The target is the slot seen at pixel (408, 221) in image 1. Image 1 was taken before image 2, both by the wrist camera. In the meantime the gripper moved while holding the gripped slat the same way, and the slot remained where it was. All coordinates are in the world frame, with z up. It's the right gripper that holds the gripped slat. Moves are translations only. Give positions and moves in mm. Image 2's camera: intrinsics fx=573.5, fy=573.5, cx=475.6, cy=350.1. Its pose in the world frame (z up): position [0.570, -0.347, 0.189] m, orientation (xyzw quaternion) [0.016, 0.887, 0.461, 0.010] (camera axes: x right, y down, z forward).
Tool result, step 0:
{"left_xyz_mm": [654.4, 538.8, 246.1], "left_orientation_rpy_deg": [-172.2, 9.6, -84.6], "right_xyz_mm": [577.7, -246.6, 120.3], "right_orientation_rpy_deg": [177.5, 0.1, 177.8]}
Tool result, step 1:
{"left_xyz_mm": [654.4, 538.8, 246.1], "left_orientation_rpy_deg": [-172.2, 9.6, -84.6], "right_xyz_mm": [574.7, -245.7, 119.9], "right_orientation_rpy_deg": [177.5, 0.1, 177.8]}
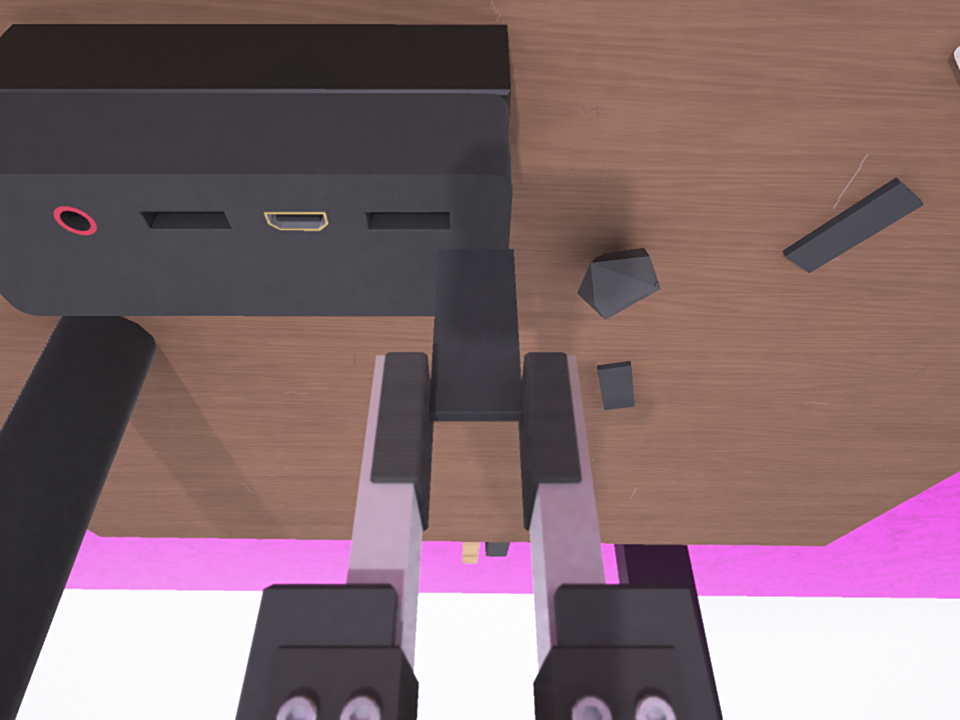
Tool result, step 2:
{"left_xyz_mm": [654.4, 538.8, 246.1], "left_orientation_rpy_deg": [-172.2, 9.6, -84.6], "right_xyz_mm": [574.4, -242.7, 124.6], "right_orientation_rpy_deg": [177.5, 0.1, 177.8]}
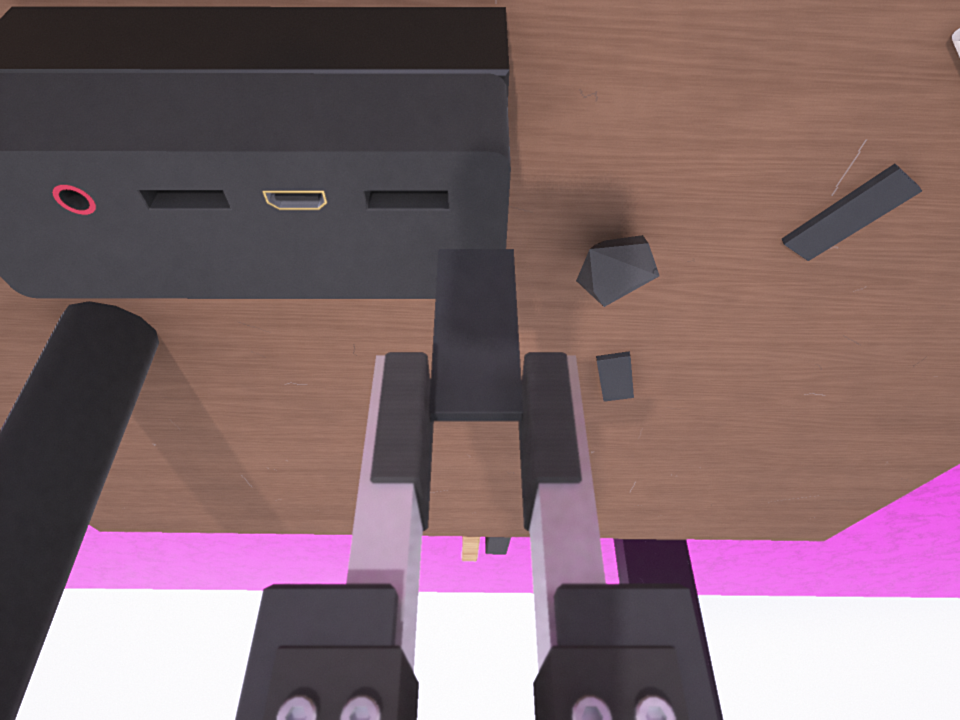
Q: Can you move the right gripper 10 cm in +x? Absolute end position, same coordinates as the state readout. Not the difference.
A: [674.4, -242.7, 124.6]
